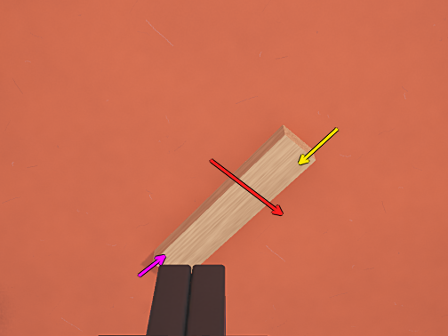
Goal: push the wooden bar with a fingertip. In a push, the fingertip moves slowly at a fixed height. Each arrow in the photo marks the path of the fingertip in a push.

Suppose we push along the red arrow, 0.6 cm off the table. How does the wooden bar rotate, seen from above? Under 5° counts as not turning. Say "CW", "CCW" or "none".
CW
